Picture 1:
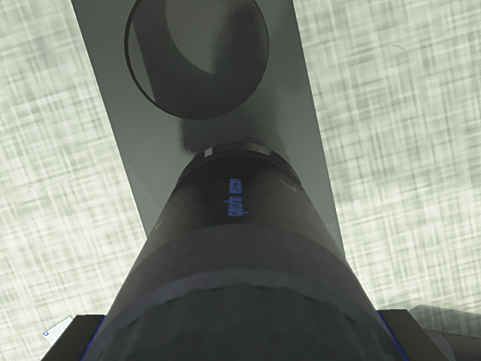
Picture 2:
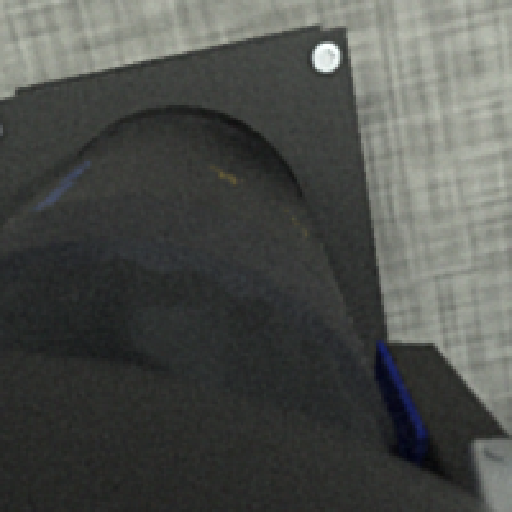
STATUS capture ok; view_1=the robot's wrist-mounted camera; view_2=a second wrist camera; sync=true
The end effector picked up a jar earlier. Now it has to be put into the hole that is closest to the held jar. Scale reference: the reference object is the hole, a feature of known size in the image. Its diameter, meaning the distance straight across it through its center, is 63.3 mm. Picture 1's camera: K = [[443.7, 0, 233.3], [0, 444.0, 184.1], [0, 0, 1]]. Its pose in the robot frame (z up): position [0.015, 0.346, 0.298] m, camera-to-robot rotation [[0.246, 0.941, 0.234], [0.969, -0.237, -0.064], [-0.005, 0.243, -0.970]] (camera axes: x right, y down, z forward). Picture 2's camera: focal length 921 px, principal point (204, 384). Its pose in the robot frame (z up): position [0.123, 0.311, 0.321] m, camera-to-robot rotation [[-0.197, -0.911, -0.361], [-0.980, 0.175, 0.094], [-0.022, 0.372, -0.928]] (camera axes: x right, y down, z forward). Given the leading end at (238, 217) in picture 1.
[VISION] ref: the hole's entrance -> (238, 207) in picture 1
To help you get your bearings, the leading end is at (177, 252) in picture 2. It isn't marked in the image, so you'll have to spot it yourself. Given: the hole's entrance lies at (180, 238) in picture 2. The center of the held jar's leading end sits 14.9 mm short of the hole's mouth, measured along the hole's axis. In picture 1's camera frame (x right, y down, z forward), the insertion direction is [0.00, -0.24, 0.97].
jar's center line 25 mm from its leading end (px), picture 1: (238, 238)
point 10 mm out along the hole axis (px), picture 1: (238, 214)
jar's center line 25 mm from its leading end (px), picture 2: (171, 281)
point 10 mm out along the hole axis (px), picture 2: (178, 247)
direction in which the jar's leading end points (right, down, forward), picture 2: [0.02, -0.37, 0.93]
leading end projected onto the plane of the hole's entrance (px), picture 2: (180, 237)
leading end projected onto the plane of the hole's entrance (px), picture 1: (238, 207)
